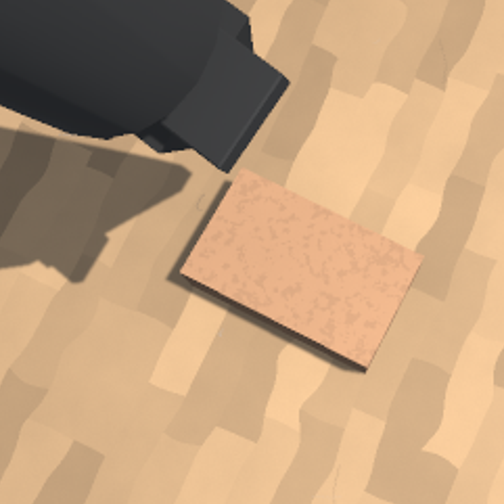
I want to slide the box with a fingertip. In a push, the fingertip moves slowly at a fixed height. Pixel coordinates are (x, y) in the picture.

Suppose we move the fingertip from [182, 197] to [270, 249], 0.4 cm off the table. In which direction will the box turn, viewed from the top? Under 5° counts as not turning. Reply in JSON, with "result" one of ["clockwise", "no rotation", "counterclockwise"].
{"result": "no rotation"}
